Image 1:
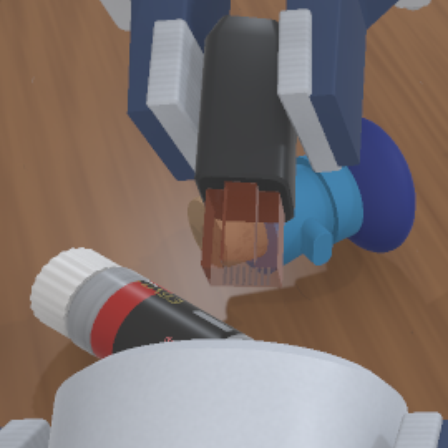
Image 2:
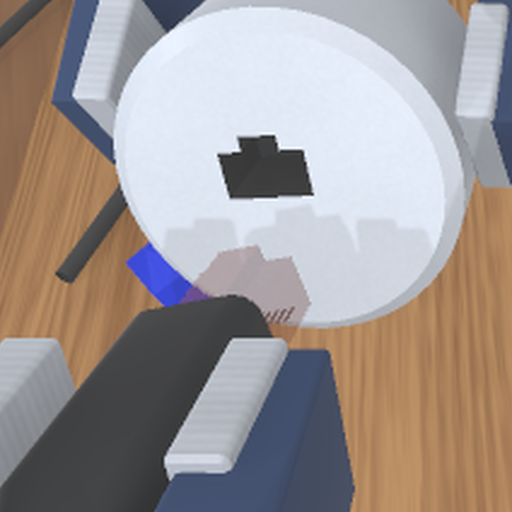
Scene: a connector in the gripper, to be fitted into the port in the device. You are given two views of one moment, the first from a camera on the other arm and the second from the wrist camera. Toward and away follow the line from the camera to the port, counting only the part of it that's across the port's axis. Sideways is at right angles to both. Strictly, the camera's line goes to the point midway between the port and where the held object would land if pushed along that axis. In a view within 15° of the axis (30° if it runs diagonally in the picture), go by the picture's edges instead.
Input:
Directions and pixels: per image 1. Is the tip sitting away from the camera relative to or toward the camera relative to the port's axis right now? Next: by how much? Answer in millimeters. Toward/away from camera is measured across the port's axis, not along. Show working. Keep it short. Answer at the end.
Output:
Image 1: tip at (242, 277), port at (257, 395)
Image 2: tip at (257, 287), port at (265, 174)
Let g be the gap along the axis, d the offset away from image 1's camera, and s the offset to the right in image 1
s ≈ -2.8 mm
In image 1 it looks 19.5 mm out along the axis: 0.93 g - 0.37 d = 19.5
In image 2 it looks 6.4 mm across the axis (right is positive): 0.88 d - 0.48 s = 6.4
Solving: g = 23.3 mm, d = 5.7 mm
So: Away, 5.7 mm
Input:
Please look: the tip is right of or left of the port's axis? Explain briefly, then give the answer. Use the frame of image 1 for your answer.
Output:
Tip at (242, 277), port at (257, 395)
Gap along the axis ≈ 23.3 mm
Pushed straight in, it lands at (237, 408)
Its miss has a component of 19.7 px left
Scale that way ≈ 7.05 px/mm
Offset = 19.7 / 7.05 = 2.8 mm
So: Left
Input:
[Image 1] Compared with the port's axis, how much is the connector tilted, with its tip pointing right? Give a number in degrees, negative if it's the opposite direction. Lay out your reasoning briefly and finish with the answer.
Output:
Tip at (242, 277)
50 mm back along its center line: (254, 42)
If it were straight, that would be at (252, 46)
The difference has a component of 1.6 px right
At about 5.83 px/mm, that's 1.6 / 5.83 = 0.3 mm
Its rear end leans asin(0.3 / 50) = 0° that way
So: 0
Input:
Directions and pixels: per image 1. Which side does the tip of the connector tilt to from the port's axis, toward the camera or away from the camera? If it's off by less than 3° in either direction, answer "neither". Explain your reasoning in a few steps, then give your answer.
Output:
Tip at (242, 277)
50 mm back along its center line: (254, 42)
If it were straight, that would be at (252, 46)
The difference has a component of 4.3 px toward the camera
At about 4.14 px/mm, that's 4.3 / 4.14 = 1.0 mm
Its rear end leans asin(1.0 / 50) = 1° that way, so its tip points away from the camera
So: neither
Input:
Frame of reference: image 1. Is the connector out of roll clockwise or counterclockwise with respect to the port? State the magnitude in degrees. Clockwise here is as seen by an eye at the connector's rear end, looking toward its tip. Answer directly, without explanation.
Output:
Counterclockwise, 9°
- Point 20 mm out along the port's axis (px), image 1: (261, 279)
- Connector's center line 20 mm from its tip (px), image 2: (199, 378)
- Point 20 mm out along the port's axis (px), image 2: (219, 242)
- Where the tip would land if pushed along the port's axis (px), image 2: (305, 203)
